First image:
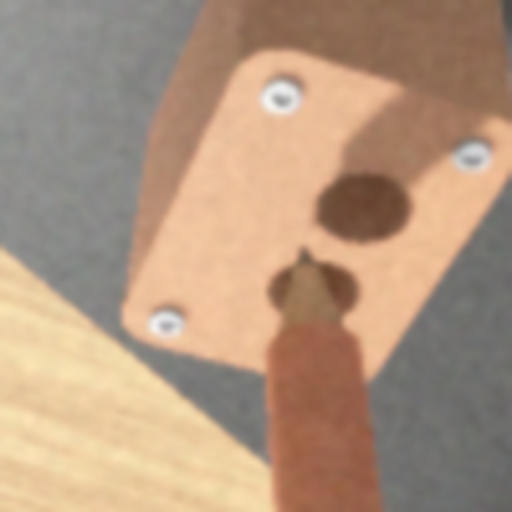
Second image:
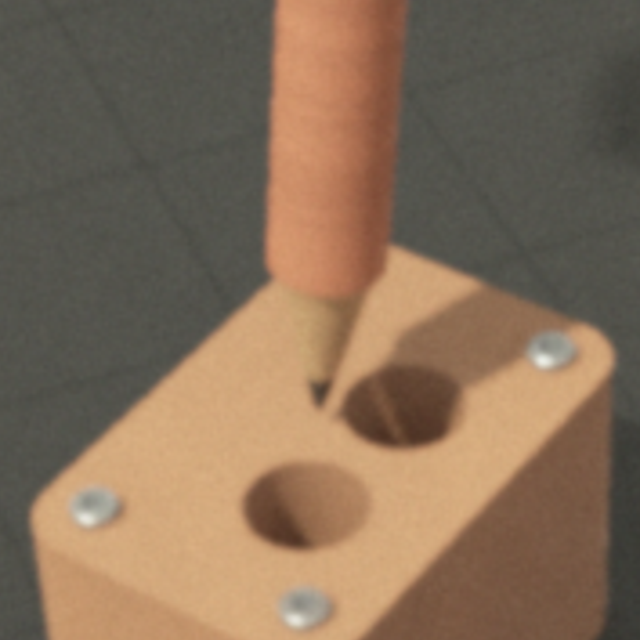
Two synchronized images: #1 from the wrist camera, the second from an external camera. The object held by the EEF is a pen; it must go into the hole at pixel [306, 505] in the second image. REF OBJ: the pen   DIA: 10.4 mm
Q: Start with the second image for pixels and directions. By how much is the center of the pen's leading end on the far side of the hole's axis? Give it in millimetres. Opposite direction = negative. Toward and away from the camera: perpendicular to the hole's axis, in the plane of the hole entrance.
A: +10.1
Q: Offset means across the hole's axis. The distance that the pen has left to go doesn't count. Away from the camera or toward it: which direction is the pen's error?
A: Away from the camera.
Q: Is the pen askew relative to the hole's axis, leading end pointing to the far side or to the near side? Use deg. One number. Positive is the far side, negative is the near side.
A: -2
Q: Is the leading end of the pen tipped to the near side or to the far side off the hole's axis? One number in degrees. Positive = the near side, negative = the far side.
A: +2
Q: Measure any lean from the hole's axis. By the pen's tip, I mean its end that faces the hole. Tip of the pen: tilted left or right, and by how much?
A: Left by 5°
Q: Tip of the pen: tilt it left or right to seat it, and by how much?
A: Right by 5°
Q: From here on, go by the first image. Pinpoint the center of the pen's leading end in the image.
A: (303, 249)
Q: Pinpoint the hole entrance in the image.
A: (314, 292)
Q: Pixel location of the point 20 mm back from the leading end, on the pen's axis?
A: (315, 379)
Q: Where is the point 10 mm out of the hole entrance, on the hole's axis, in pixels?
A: (313, 356)
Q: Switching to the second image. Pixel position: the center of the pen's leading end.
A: (319, 405)
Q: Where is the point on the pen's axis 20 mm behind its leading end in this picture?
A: (329, 227)
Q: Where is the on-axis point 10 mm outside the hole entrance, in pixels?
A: (301, 421)
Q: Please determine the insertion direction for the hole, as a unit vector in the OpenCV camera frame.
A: [0.05, 0.72, 0.69]
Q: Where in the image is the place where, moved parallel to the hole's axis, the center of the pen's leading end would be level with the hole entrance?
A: (320, 426)
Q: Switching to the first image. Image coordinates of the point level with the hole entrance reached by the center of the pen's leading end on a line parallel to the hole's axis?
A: (304, 233)
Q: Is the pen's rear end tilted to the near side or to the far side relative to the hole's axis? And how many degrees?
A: 3° to the near side
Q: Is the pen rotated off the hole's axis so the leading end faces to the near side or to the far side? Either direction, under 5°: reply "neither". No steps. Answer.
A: neither
